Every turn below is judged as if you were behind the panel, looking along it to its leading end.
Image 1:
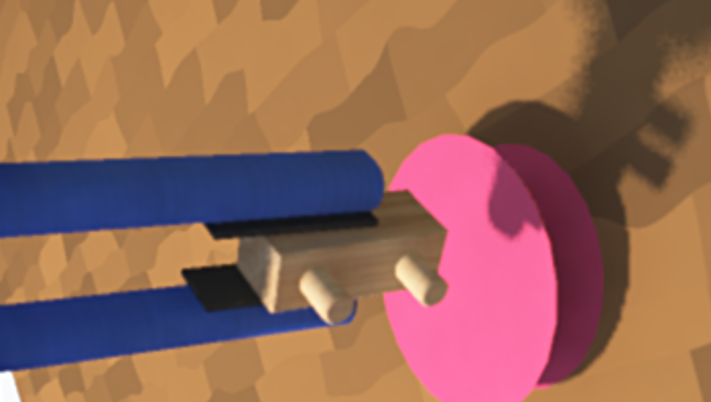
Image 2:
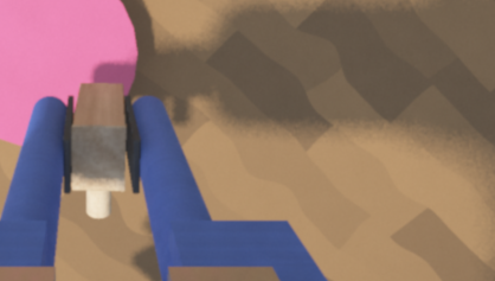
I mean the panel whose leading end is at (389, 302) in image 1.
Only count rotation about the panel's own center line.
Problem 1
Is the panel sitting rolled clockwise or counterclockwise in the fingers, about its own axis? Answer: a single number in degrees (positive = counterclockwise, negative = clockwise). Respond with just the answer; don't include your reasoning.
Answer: -2
